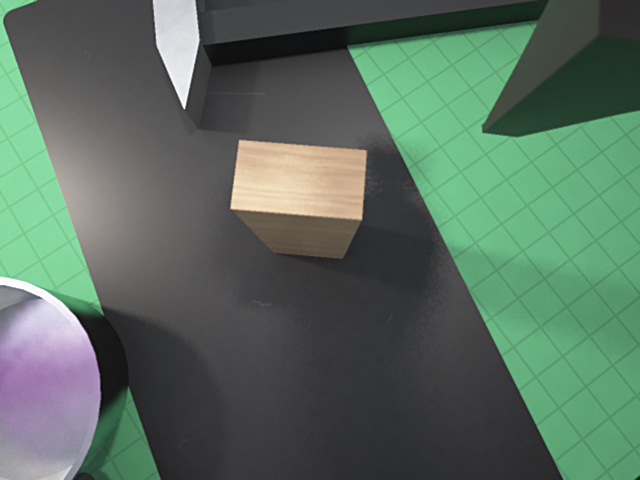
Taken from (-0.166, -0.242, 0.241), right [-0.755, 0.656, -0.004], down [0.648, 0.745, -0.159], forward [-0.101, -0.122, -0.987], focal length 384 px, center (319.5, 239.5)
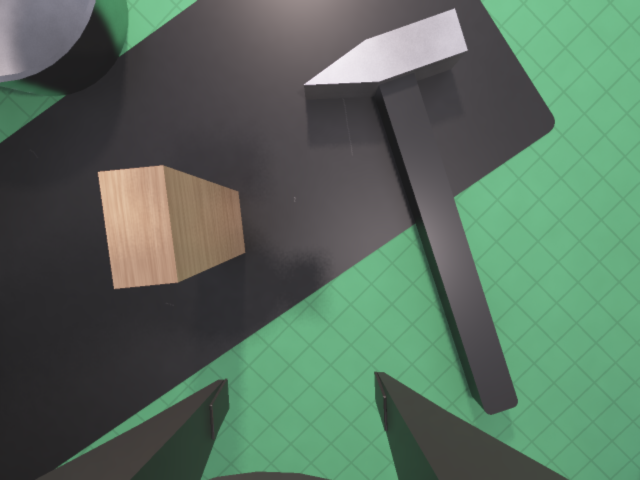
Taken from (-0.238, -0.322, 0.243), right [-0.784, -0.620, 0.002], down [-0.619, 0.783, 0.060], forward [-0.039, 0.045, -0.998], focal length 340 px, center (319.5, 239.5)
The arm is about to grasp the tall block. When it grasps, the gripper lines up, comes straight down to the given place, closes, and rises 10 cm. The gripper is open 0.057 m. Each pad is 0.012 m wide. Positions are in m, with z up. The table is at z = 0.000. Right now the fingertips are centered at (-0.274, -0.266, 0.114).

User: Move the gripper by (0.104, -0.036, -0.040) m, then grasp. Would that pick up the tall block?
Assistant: Yes

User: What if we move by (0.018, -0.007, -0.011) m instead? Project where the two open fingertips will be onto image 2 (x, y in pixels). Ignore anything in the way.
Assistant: (212, 342) and (347, 336)

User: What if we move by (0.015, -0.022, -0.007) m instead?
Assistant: (236, 320) and (376, 314)

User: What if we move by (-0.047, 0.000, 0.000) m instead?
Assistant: (323, 464) and (467, 458)
